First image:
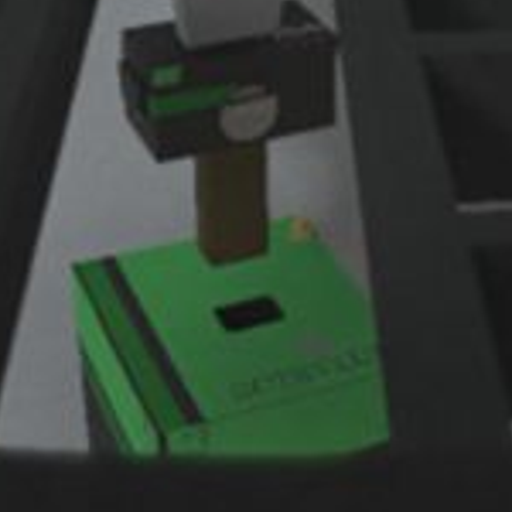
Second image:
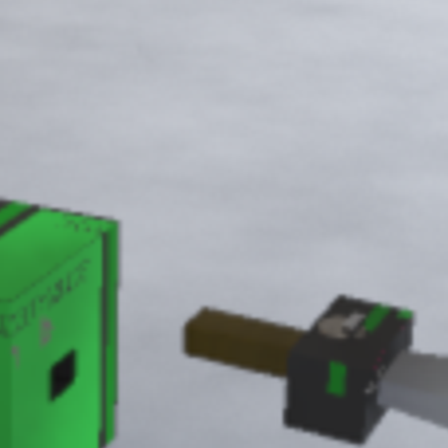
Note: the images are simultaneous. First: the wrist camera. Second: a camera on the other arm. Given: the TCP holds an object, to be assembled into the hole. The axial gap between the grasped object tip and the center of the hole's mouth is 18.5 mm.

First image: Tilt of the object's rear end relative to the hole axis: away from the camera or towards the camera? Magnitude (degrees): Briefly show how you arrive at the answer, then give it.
Tip at [233, 251]
30 mm back along its center line: [227, 32]
If it were straight, that would be at [229, 36]
The difference has a component of 3.5 px away from the camera
At about 4.11 px/mm, that's 3.5 / 4.11 = 0.9 mm
Its rear end leans asin(0.9 / 30) = 2° that way, so its tip points towards the camera
So: away, 2°
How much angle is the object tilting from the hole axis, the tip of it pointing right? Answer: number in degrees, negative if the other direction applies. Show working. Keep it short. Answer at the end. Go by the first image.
Tip at [233, 251]
30 mm back along its center line: [227, 32]
If it were straight, that would be at [229, 36]
The difference has a component of 2.0 px left
At about 8.96 px/mm, that's 2.0 / 8.96 = 0.2 mm
Its rear end leans asin(0.2 / 30) = 0° that way
So: 0
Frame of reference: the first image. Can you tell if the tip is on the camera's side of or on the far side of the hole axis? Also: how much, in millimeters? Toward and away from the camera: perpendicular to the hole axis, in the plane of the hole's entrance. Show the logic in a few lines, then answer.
The first image: tip at [233, 251], hole at [249, 313]
The second image: tip at [192, 330], hole at [62, 375]
Let g be the gap along the axis, d the offset away from the first image's camera, and s the offset to the right in the first image
s ≈ -2.0 mm
In the first image it looks 7.8 mm out along the axis: 0.77 g + 0.63 d = 7.8
In the second image it looks -10.4 mm across the axis (down is positive): 0.99 d + 0.13 s = -10.4
Solving: g = 18.5 mm, d = -10.2 mm
So: camera's side, 10.2 mm
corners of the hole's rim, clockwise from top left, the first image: [210, 308], [270, 293], [288, 318], [227, 334]
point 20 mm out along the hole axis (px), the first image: [248, 194]
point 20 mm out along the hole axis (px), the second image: [186, 402]
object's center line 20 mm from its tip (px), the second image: [322, 360]
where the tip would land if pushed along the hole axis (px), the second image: [79, 307]
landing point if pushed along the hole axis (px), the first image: [234, 363]
